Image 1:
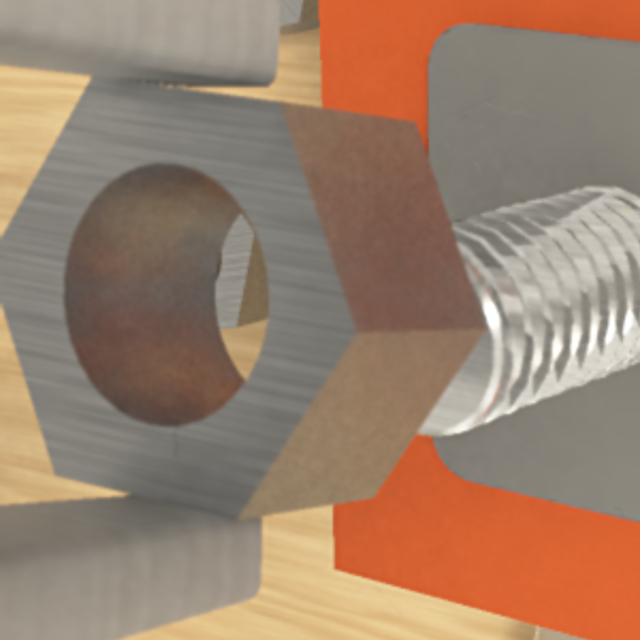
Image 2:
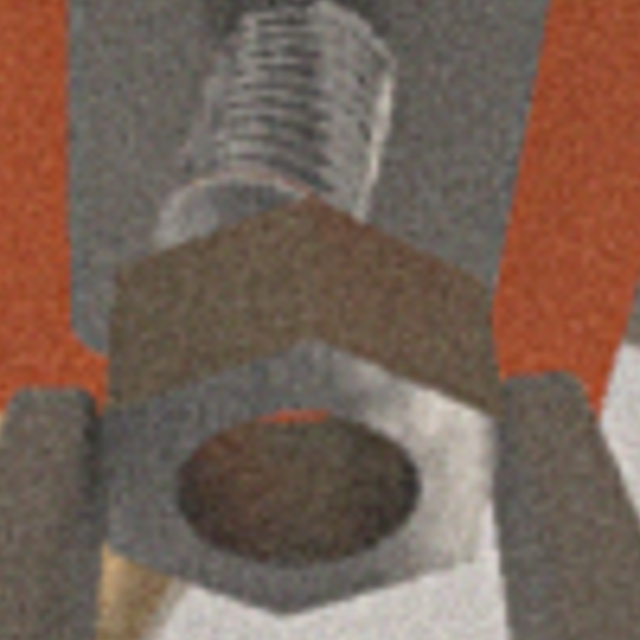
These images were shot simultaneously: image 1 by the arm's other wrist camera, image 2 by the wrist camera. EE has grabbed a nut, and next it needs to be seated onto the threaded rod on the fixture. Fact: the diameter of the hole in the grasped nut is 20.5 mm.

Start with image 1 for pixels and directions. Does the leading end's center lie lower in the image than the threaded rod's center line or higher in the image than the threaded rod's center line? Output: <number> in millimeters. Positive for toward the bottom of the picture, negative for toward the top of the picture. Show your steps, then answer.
Leading end at (308, 295), threaded rod at (415, 338)
Gap along the axis ≈ 12.5 mm
Pushed straight on, it lands at (404, 270)
Its miss has a component of 68.1 px toward the top of the picture
Scale that way ≈ 10.86 px/mm
Offset = 68.1 / 10.86 = 6.3 mm
Answer: -6.3

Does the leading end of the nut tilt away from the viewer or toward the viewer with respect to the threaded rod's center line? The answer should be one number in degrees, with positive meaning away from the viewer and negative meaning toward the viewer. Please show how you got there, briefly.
If it were straight, the nut would be seen about 45° from end-on
It's seen about 39° from end-on
Its rear end leans 45 - 39 = 6° toward the viewer, so its leading end points away from the viewer
Answer: 6

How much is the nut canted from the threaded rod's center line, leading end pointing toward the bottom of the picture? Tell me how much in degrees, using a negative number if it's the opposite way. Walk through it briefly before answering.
Leading end at (308, 295)
10 mm back along its center line: (227, 295)
If it were straight, that would be at (222, 318)
The difference has a component of 20.6 px toward the top of the picture
At about 12.43 px/mm, that's 20.6 / 12.43 = 1.7 mm
Its rear end leans asin(1.7 / 10) = 10° that way, so its leading end points toward the bottom of the picture
Answer: 10
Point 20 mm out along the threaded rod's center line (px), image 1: (258, 387)
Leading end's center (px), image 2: (294, 346)
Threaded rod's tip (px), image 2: (251, 256)
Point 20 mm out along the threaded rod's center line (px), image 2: (207, 400)
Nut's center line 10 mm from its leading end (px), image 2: (296, 430)
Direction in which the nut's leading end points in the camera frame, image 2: [0.00, -0.60, 0.80]
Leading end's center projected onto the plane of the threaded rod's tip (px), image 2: (316, 258)
